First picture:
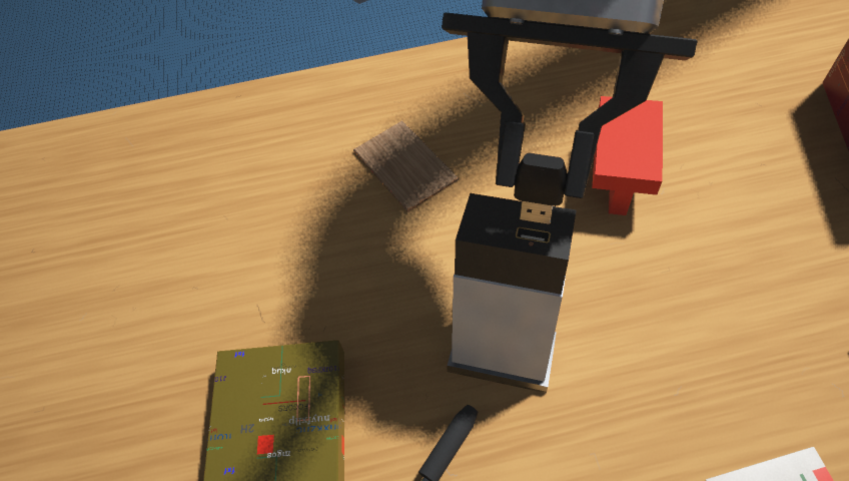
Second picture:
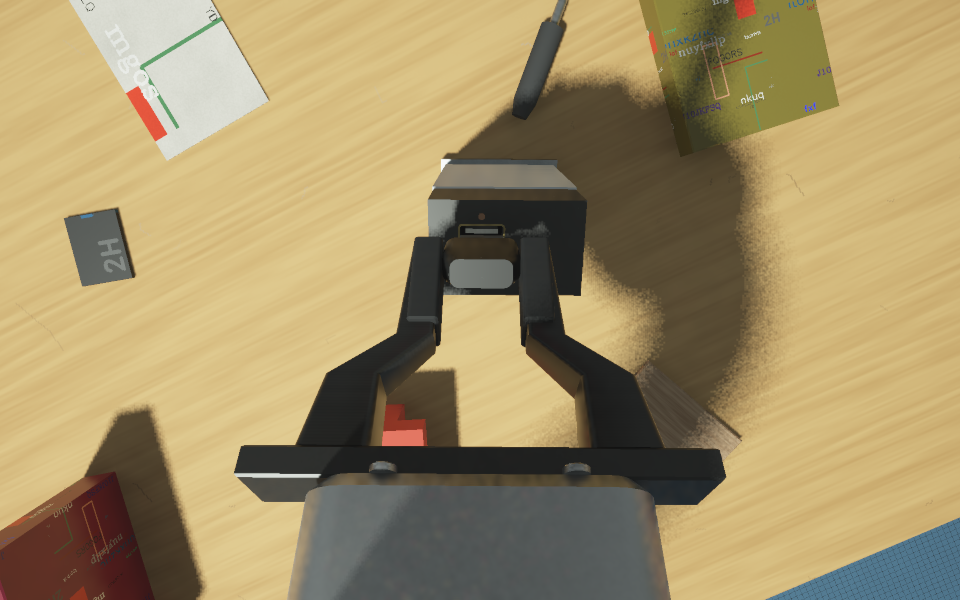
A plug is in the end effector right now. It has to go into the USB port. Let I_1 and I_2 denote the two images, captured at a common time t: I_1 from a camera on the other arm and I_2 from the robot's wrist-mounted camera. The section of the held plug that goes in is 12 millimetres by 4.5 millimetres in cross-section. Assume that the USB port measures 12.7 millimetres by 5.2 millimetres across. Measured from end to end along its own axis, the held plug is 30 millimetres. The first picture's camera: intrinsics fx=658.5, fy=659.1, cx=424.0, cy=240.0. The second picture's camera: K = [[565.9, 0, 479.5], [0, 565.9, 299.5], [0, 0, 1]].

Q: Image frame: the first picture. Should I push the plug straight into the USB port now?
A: Yes. It's lined up and straight, so push it straight in.
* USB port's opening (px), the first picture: (533, 234)
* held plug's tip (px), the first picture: (535, 218)
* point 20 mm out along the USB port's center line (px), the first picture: (538, 199)
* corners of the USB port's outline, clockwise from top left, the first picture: (518, 227), (549, 233), (547, 242), (516, 236)
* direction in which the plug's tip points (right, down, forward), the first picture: [0.02, 0.68, 0.73]
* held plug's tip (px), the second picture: (481, 242)
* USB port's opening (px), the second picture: (481, 234)
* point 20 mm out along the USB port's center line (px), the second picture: (481, 251)
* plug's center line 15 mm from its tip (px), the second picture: (481, 257)
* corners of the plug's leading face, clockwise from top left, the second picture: (459, 234), (503, 235), (502, 250), (460, 250)
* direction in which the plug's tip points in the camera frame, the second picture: [0.00, -0.33, 0.94]
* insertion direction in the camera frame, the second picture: [0.01, -0.33, 0.94]
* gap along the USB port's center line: 9 mm
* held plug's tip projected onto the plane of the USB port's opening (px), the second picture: (481, 235)
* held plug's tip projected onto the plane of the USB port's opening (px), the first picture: (533, 234)
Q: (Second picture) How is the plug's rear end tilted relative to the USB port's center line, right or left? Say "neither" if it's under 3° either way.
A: neither
